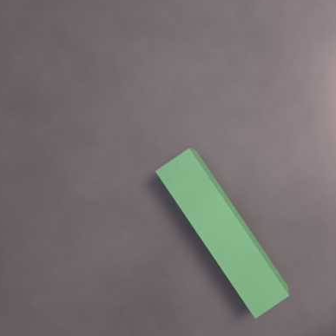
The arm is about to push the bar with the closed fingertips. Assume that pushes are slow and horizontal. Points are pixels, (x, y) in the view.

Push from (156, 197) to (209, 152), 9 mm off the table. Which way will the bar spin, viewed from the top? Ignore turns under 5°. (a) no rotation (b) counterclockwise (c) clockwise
c
